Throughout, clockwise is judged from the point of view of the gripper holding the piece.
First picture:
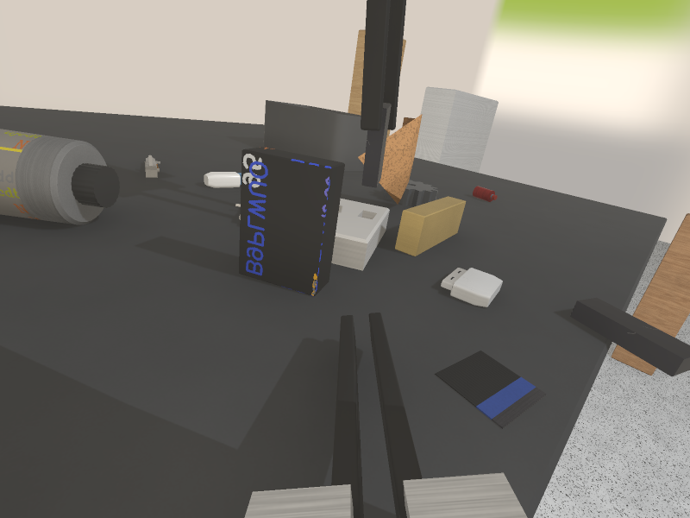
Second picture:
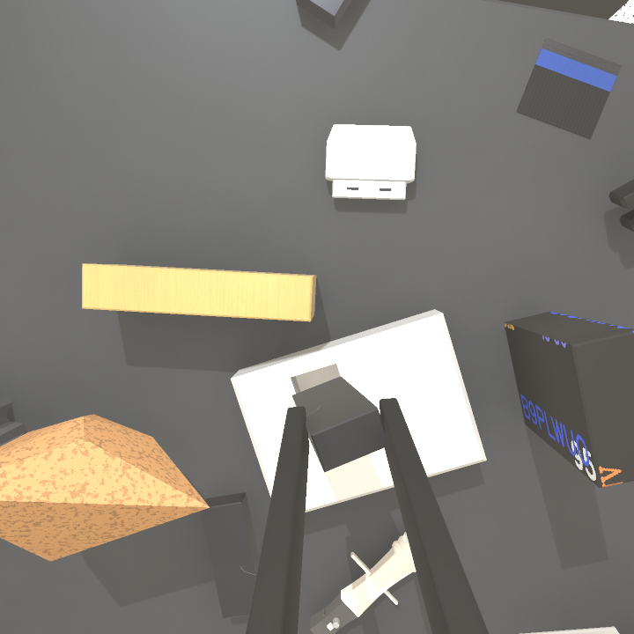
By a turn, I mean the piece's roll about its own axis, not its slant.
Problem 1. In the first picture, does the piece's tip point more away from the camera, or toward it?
Away
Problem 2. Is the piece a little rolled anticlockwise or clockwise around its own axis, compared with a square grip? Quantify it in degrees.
Anticlockwise, 15°
